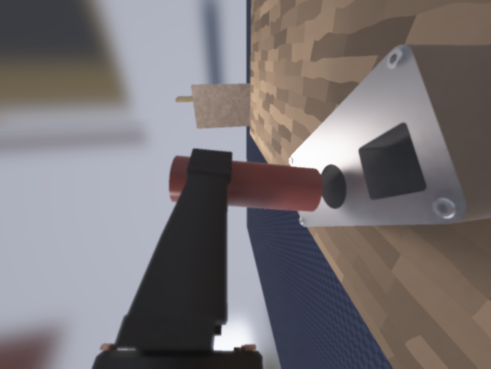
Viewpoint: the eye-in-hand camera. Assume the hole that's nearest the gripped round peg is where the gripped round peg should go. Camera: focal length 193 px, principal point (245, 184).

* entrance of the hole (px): (331, 186)
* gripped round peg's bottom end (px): (311, 189)
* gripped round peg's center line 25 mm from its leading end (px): (277, 186)
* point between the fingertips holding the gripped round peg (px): (213, 177)
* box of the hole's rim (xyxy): [319, 163, 346, 208]
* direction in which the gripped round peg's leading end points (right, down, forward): [0.99, 0.08, 0.09]
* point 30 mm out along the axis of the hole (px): (289, 190)
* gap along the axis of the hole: 12.1 mm
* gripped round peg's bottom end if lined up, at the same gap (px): (315, 188)
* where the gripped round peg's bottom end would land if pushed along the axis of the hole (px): (327, 188)

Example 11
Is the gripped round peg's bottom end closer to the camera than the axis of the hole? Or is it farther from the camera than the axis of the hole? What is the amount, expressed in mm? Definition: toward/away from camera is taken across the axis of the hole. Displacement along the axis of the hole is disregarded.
4.8 mm farther

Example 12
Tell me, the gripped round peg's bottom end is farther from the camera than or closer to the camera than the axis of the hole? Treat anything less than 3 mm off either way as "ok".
farther

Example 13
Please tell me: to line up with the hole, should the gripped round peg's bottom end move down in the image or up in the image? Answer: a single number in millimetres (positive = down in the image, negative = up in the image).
-0.9

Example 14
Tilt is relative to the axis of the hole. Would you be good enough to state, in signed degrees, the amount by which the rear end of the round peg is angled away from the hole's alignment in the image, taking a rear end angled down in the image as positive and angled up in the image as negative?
-10°

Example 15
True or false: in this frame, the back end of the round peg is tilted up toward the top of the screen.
True
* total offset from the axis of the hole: 4.9 mm
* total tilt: 10°
